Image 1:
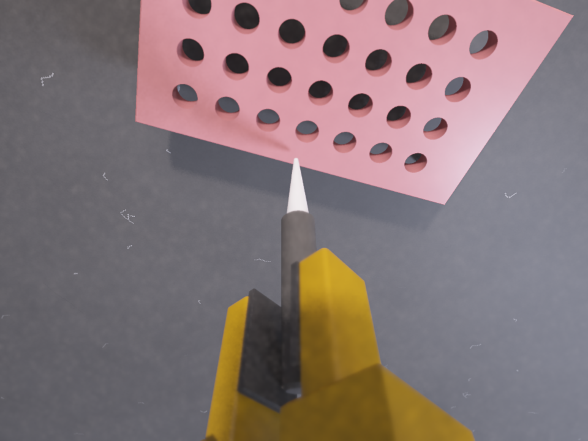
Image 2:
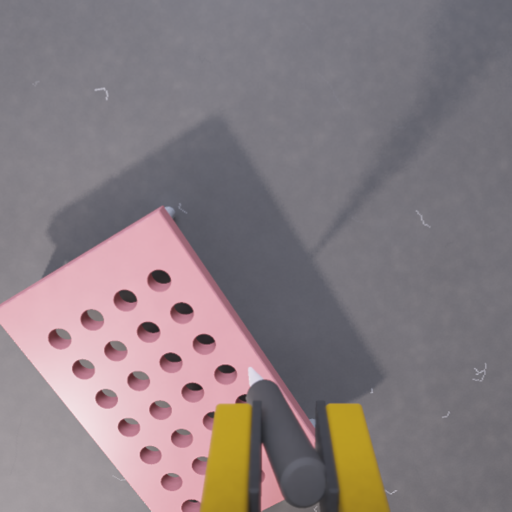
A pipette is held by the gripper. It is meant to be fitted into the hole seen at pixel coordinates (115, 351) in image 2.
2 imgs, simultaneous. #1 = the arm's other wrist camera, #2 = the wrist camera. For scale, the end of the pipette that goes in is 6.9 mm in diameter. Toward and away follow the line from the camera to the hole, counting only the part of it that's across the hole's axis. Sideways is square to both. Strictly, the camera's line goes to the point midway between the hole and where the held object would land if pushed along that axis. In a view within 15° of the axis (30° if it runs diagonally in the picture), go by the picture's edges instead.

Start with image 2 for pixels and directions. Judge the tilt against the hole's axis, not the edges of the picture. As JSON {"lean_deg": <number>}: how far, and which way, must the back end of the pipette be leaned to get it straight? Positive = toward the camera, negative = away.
{"lean_deg": -17}

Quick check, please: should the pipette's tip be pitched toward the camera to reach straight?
Yes

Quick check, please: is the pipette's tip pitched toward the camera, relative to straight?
No

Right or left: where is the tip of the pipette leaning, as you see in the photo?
left

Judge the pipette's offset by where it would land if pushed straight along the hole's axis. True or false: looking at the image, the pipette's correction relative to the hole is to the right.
False

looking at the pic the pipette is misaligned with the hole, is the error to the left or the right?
to the right

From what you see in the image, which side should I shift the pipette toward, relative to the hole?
The left
